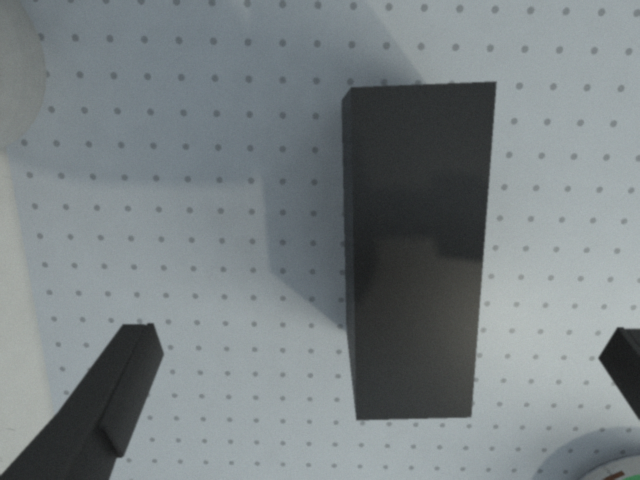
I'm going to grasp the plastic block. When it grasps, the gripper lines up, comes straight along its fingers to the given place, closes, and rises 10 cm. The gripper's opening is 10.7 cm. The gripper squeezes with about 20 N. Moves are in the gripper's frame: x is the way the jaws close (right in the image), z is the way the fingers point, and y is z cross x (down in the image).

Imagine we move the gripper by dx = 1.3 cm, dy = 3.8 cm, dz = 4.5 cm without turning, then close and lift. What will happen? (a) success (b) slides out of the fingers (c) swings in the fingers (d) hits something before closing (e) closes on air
a

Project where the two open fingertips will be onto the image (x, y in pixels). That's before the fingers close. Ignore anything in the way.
[254, 312] and [533, 315]

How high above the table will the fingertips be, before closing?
2.8 cm

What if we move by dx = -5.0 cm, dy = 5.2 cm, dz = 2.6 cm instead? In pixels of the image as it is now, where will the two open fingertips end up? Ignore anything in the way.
[78, 376] and [370, 379]

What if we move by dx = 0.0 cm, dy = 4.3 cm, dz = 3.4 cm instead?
[216, 342] and [505, 345]

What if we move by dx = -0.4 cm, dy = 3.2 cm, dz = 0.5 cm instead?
[176, 397] and [539, 400]

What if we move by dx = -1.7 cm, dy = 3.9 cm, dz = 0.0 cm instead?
[134, 426] and [495, 430]

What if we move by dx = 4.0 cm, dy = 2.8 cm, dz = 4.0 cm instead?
[325, 304] and [624, 306]

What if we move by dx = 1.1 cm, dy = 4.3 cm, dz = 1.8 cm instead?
[238, 382] and [556, 385]
